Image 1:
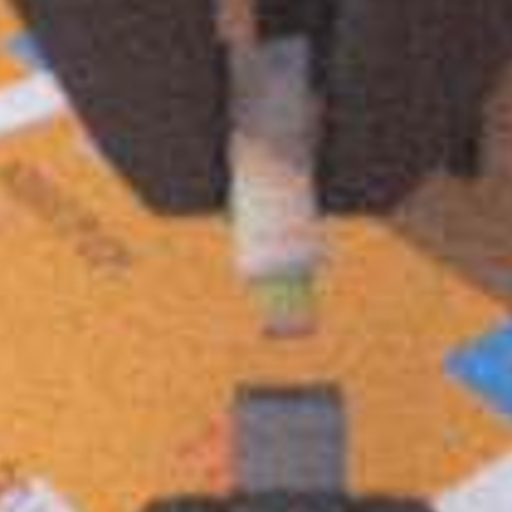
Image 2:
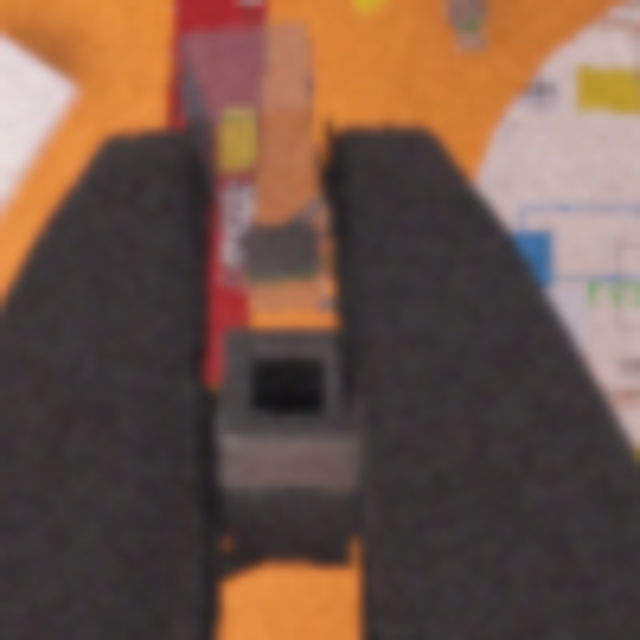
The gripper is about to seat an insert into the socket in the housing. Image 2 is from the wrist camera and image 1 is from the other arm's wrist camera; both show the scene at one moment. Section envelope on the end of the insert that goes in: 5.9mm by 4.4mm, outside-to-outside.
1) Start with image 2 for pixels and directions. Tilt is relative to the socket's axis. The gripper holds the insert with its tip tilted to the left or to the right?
The tip is tilted to the right.
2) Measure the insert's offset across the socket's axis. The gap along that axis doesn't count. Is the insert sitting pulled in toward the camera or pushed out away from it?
Pushed out away from the camera, 5.6 mm.
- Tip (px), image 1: [285, 334]
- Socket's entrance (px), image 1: [287, 392]
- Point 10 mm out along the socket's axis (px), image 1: [287, 284]
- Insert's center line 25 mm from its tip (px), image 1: [261, 75]
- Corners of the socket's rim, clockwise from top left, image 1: [254, 386], [320, 386], [321, 398], [253, 398]
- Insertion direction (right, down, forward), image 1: [0.00, 1.00, 0.03]
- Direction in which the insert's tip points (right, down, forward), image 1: [0.09, 1.00, 0.03]
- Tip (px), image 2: [287, 285]
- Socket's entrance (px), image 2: [290, 382]
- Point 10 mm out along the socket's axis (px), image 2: [289, 316]
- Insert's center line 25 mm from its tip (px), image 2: [251, 96]
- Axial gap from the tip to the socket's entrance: 4.3 mm
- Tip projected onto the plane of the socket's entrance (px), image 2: [287, 313]
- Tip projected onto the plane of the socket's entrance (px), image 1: [285, 378]
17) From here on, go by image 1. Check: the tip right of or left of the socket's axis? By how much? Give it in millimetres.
Left, 0.2 mm
